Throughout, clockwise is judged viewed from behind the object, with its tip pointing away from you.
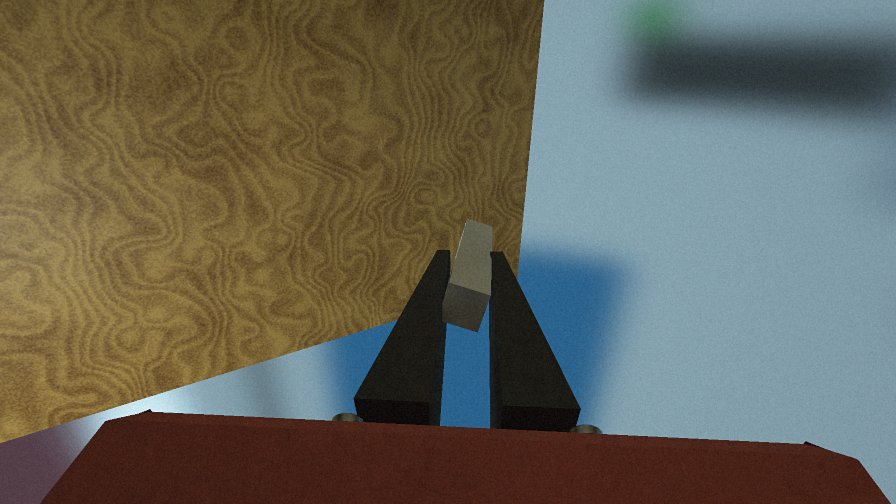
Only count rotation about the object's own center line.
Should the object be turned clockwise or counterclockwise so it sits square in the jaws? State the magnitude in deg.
16 degrees counterclockwise
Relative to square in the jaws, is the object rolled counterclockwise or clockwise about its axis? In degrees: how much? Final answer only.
16 degrees clockwise
